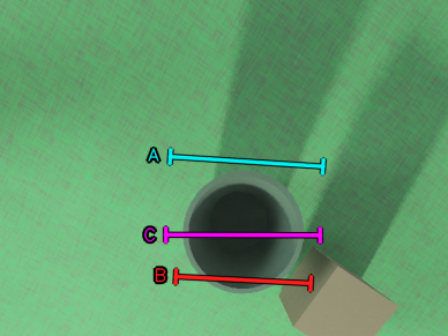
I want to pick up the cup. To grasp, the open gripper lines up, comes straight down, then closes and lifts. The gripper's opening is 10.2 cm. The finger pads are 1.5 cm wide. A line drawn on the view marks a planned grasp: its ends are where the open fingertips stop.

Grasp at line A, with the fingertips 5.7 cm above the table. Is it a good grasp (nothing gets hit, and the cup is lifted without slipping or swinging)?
No.
